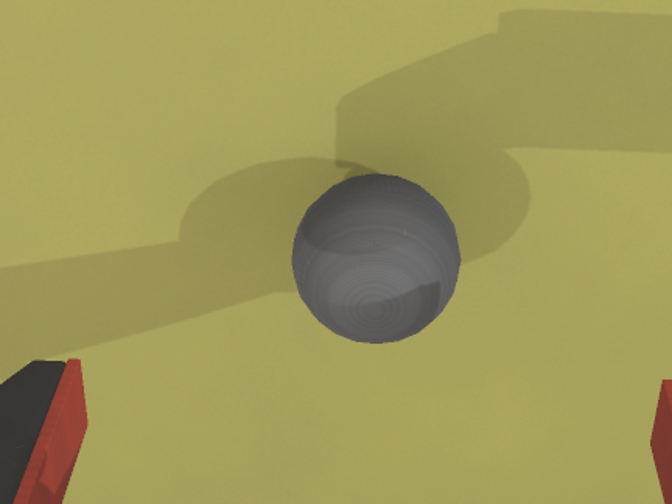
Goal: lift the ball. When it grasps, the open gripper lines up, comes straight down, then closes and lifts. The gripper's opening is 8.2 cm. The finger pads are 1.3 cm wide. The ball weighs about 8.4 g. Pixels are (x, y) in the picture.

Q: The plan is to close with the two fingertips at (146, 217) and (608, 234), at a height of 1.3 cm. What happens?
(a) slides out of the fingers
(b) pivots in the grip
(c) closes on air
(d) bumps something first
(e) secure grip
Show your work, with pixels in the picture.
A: Way in: clear.
The fingers overlap it by 1.7 cm from their tips.
Width at the pads: 2.9 cm
Once gripped, the pads press on it head-on.
Weight: about 8.4 g
Center of mass: (376, 258), 0.6 cm horizontally from the middle of where it's gripped
The pads can hold that.
Answer: e
